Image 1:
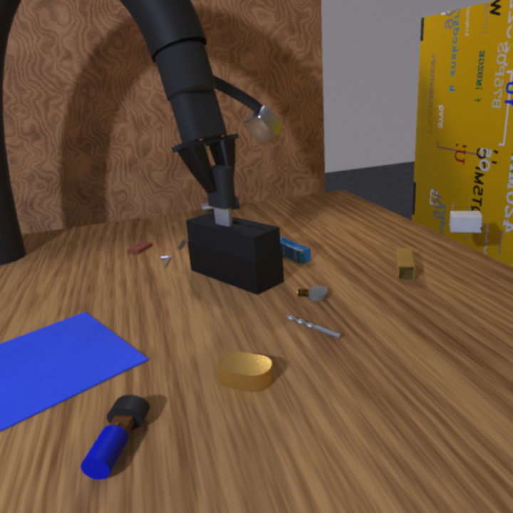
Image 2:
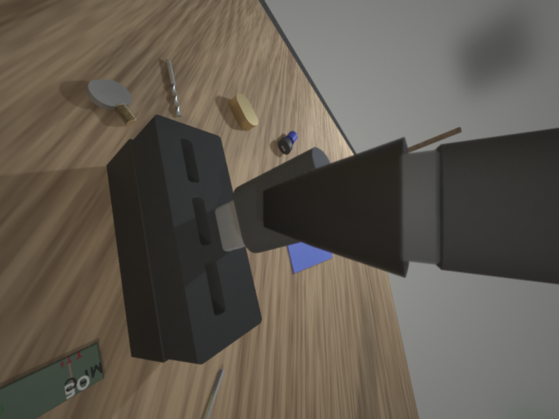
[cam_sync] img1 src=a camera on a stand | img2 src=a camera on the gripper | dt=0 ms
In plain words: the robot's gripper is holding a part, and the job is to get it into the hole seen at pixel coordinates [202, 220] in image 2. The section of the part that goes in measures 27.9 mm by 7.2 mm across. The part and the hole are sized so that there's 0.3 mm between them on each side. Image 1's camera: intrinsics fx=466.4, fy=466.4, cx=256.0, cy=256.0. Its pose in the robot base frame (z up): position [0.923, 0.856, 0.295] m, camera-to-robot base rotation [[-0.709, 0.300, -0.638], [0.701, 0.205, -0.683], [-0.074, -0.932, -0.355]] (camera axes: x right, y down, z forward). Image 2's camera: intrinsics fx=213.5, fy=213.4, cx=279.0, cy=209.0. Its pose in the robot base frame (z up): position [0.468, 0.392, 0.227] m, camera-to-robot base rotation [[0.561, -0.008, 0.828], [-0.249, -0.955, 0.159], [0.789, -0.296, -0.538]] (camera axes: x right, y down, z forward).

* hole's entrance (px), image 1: (235, 222)
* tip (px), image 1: (224, 224)
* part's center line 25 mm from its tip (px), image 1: (222, 205)
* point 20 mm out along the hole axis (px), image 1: (234, 207)
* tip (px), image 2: (223, 229)
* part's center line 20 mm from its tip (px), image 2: (245, 220)
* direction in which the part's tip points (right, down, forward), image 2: [-0.79, 0.30, 0.54]
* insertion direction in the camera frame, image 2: [-0.79, 0.30, 0.54]
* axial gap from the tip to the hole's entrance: 0 mm
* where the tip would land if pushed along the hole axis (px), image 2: (222, 229)
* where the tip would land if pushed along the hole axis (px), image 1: (224, 224)

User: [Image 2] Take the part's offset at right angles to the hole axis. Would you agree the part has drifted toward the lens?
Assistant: No

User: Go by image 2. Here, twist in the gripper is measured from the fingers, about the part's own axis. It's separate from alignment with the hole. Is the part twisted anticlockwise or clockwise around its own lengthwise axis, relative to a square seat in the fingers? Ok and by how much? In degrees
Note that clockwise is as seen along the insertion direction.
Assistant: 0°

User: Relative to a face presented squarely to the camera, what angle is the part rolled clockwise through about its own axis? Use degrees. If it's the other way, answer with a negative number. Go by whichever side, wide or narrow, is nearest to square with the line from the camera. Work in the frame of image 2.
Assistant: +11
